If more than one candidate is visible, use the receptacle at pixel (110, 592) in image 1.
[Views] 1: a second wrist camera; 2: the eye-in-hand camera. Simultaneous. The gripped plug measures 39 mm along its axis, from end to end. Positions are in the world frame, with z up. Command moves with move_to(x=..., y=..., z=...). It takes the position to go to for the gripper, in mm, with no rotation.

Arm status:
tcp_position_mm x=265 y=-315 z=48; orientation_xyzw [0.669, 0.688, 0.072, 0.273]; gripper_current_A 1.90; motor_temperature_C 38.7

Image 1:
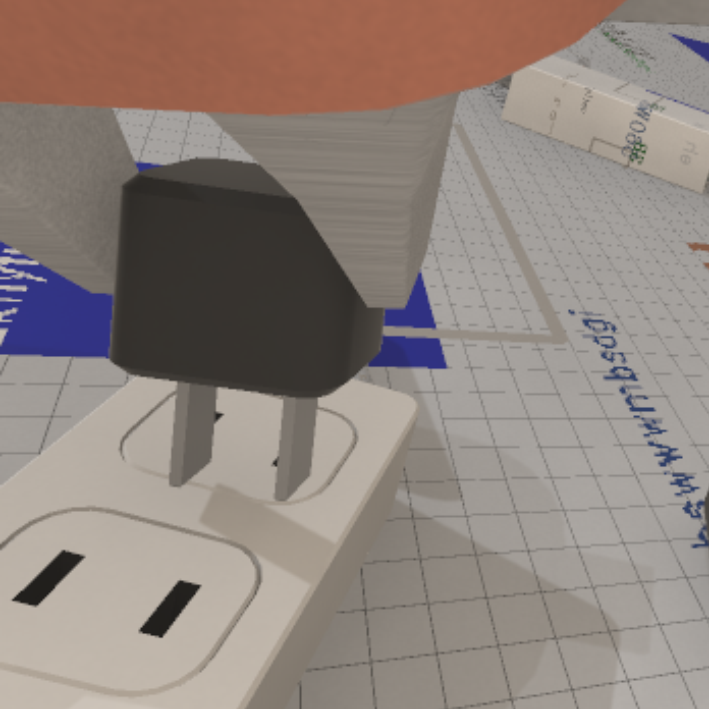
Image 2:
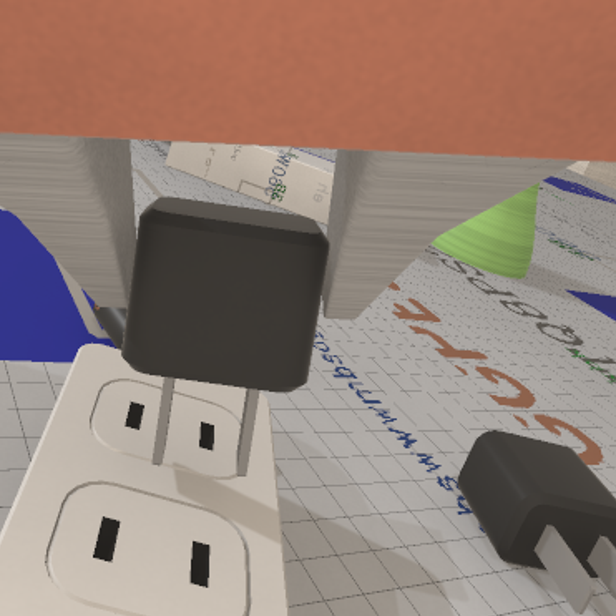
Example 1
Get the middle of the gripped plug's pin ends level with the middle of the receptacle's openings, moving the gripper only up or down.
move_to(x=265, y=-315, z=45)
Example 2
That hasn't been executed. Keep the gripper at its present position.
move_to(x=265, y=-315, z=48)
